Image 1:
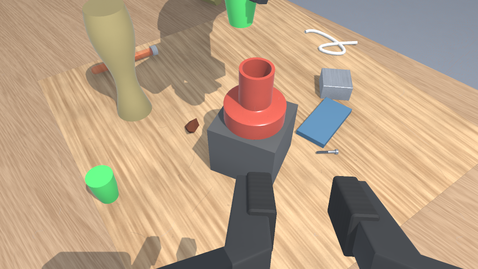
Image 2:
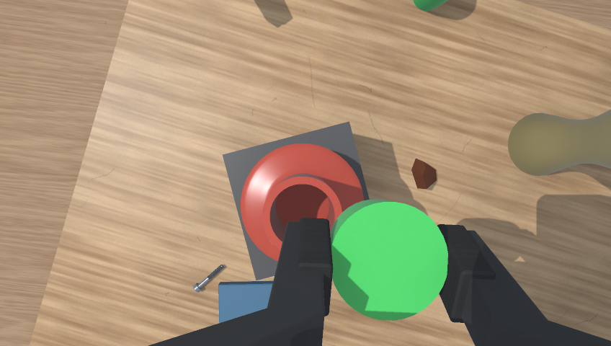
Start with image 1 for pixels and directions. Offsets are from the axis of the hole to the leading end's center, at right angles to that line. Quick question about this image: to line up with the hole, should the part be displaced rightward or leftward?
It should be displaced rightward.
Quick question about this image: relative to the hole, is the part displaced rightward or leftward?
It's displaced leftward.
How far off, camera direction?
11.4 mm too far from the camera.
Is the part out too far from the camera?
Yes
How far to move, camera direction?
11.4 mm toward the camera.
